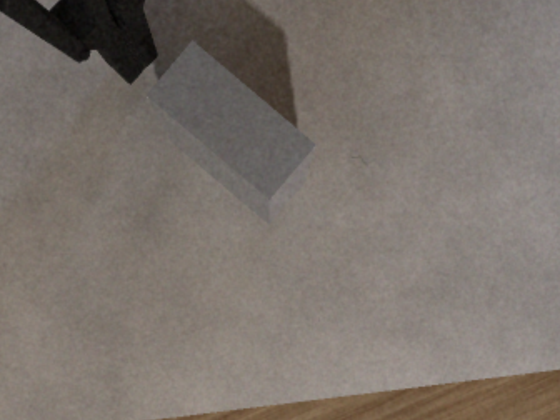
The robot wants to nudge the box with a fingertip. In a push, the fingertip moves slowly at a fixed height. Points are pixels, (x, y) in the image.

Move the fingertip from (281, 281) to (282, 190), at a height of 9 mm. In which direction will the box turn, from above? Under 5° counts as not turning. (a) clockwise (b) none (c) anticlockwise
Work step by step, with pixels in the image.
In the image, it goes mostly up.
The center of mass is at (235, 143). Projected to the push's height, it's at (237, 155).
The push's line passes right of the center of mass.
Pushing up, right of the center of mass, turns it counterclockwise.
Answer: c
